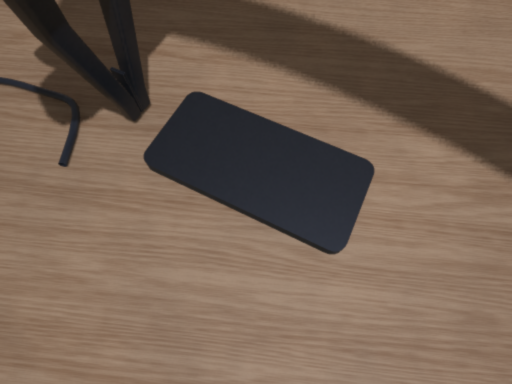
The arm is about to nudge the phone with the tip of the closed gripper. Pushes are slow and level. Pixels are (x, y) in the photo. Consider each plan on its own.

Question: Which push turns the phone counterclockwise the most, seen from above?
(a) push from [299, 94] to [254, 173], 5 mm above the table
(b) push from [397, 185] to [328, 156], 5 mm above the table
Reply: (b)

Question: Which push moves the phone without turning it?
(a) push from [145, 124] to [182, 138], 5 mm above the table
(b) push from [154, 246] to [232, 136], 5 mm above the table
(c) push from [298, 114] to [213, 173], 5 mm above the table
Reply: (a)

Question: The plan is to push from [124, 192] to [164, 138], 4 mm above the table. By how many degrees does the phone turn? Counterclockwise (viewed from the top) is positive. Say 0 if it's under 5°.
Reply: -18

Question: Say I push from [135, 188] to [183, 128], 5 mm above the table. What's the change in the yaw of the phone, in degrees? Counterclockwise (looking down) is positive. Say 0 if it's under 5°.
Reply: -26

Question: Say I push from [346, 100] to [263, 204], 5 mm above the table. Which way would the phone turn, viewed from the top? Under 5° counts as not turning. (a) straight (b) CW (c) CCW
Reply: b

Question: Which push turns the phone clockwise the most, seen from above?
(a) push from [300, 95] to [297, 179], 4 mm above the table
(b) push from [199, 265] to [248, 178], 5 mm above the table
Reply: (a)
